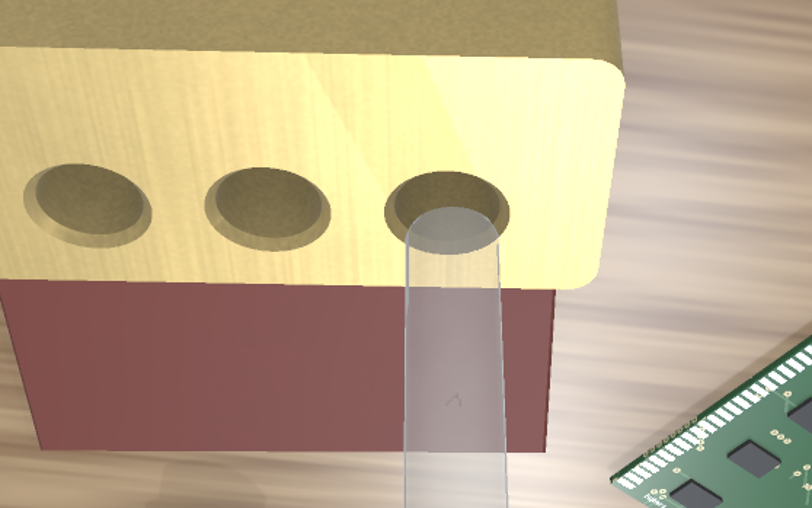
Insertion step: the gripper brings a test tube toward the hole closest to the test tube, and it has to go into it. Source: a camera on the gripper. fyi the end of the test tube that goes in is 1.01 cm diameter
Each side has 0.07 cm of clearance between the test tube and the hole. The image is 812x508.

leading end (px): [452, 231]
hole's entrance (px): [447, 214]
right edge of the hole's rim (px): [500, 215]
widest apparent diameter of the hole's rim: 105 px
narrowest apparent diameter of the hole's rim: 70 px
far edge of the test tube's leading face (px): [451, 255]
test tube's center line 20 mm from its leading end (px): [454, 392]
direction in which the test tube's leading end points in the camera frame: [-0.02, -0.82, 0.58]
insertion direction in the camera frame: [0.00, -0.76, 0.65]
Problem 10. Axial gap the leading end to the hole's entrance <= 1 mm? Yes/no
yes
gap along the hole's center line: 0.5 mm
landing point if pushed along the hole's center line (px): [452, 228]
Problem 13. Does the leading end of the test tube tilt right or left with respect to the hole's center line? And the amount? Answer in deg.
left, 1.4 degrees
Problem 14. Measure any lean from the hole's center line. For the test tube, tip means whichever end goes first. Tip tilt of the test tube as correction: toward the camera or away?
As correction, the tip should be tilted 4.8° away from the camera.
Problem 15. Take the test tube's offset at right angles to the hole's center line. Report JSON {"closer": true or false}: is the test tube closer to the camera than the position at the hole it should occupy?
{"closer": false}
